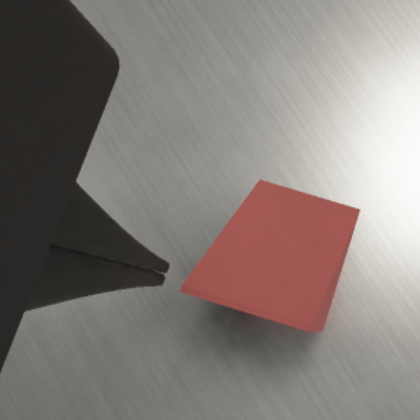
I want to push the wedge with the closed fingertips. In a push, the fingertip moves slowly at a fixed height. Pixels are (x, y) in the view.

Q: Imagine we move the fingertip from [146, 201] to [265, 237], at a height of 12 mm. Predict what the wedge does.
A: It slides, and turns clockwise by about 20° (seen from above).
